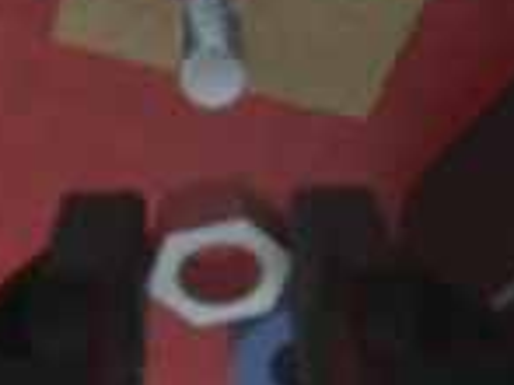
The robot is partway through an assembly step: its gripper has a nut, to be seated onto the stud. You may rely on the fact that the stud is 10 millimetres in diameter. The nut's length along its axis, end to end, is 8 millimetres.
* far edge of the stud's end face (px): (214, 108)
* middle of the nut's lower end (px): (214, 229)
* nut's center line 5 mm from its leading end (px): (217, 255)

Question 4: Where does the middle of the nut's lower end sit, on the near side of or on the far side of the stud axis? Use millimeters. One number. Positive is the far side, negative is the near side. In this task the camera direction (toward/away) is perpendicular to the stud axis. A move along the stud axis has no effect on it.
7

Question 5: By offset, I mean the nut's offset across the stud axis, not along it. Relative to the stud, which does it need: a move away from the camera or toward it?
toward
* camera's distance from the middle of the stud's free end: 13.0 cm
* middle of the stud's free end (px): (213, 80)
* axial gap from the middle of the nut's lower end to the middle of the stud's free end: 26 mm
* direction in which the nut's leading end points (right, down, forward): [-0.06, -0.66, 0.75]
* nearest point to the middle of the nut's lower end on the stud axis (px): (218, 187)
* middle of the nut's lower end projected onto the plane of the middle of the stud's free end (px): (210, 119)
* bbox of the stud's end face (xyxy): [181, 51, 246, 108]
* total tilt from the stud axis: 3°
